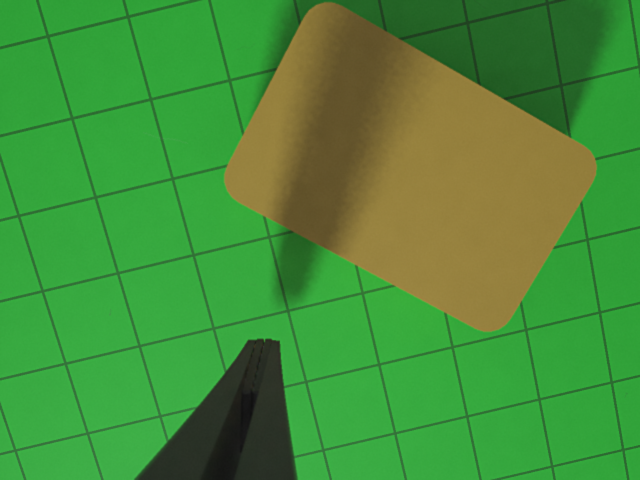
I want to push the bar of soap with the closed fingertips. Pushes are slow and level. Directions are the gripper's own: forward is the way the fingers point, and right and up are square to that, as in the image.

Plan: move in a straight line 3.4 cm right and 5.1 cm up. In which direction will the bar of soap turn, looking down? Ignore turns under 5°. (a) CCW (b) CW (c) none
c

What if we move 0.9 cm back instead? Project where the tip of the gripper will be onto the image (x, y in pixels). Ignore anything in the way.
[261, 373]
